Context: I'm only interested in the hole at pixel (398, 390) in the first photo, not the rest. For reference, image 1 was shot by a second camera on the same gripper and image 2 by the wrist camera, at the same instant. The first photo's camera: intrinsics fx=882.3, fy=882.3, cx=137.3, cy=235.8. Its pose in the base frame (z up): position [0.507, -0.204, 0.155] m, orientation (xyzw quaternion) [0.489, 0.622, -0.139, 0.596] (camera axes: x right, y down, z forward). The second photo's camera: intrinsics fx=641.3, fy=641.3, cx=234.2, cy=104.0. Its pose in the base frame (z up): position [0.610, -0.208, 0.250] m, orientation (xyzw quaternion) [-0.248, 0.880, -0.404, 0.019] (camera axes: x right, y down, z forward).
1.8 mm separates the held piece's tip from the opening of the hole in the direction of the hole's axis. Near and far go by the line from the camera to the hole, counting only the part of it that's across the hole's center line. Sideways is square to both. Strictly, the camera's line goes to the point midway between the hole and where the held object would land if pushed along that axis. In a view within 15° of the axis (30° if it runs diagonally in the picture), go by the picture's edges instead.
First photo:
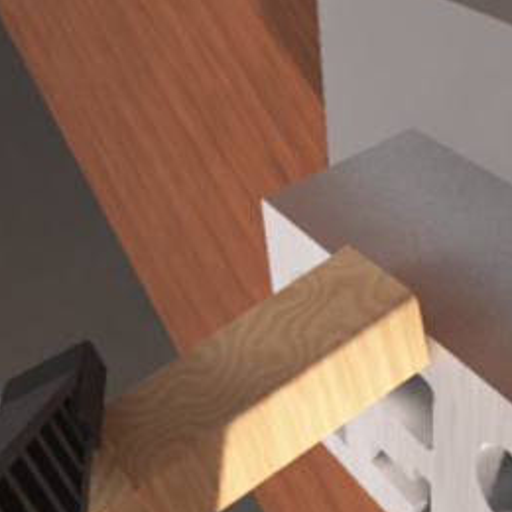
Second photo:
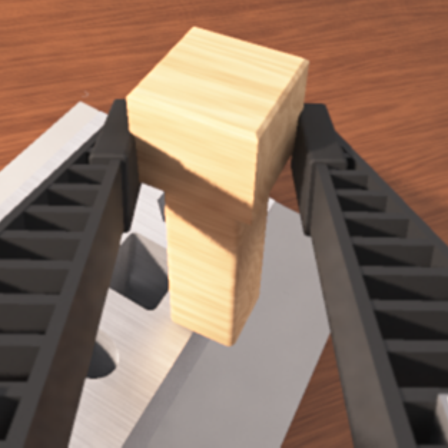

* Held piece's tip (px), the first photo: x=386, y=304
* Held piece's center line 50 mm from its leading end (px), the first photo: x=183, y=443
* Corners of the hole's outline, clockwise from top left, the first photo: x=365, y=326, x=434, y=387, x=432, y=454, x=368, y=392
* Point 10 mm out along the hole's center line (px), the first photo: x=361, y=410
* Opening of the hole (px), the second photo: x=142, y=269
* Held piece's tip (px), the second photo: x=216, y=305
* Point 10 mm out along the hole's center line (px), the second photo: x=144, y=252
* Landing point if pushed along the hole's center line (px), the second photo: x=215, y=308
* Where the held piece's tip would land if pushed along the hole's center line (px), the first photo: x=393, y=300
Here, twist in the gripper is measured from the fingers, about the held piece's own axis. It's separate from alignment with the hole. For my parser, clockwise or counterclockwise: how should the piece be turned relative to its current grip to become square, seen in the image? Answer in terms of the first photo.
counterclockwise
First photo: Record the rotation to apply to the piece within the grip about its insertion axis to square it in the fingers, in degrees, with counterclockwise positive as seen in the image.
+25.0°
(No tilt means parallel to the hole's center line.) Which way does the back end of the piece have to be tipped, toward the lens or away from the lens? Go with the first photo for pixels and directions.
Toward the lens
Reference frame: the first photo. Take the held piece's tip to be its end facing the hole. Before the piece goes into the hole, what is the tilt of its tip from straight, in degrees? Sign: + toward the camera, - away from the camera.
+6.1°
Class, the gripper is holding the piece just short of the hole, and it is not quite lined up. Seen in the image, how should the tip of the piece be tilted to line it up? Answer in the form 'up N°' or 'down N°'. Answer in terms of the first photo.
down 5.6°
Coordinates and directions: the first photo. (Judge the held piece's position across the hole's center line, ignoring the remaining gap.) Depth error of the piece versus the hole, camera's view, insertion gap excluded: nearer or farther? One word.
nearer
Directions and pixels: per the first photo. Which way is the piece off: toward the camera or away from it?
Toward the camera, 20.5 mm.
